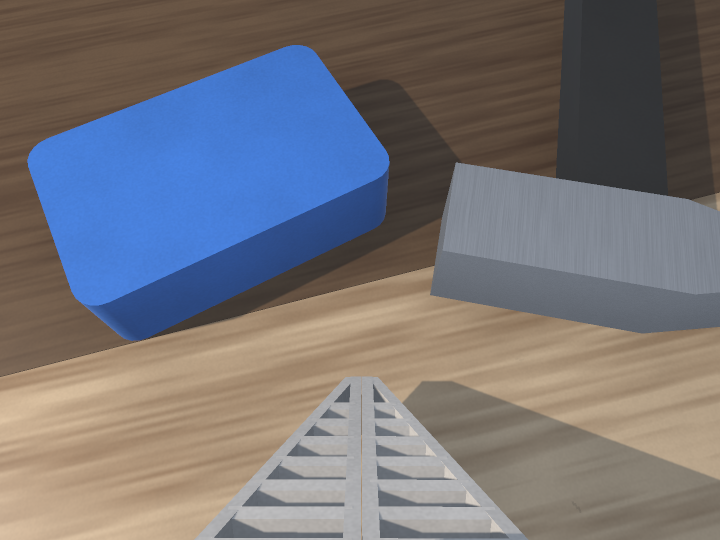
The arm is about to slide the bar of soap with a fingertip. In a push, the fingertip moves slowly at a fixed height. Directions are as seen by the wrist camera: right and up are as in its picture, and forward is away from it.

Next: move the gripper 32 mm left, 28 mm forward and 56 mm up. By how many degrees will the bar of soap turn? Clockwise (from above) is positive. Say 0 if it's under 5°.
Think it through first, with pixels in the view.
The push goes from (361, 403) to (252, 192).
In the view, it goes mostly up.
The center of mass is at (219, 185).
The push's line passes right of the center of mass.
Pushing up, right of the center of mass, turns it counterclockwise.
Answer: -14
